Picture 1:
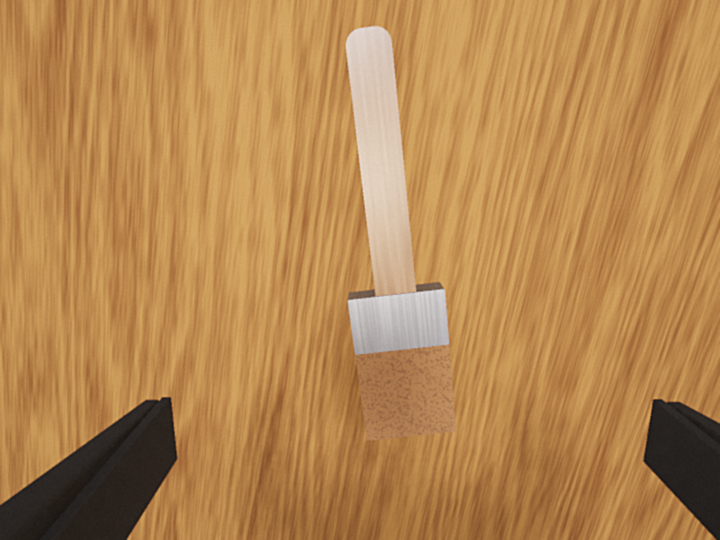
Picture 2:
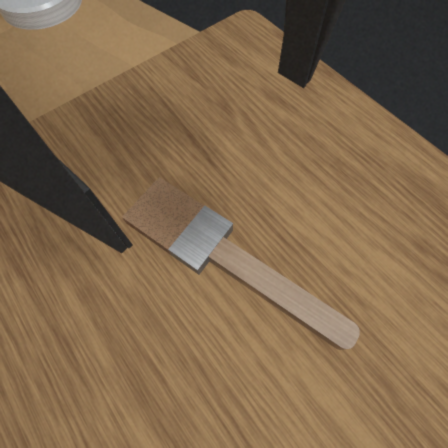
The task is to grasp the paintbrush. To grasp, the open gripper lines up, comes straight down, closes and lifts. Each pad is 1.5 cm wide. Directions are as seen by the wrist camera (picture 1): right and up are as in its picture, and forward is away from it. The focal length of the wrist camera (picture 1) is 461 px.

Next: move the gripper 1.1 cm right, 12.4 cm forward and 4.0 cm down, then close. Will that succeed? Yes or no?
Yes

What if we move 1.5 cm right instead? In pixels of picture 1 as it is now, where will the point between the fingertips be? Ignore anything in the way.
(481, 429)

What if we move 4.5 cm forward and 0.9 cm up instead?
(394, 349)
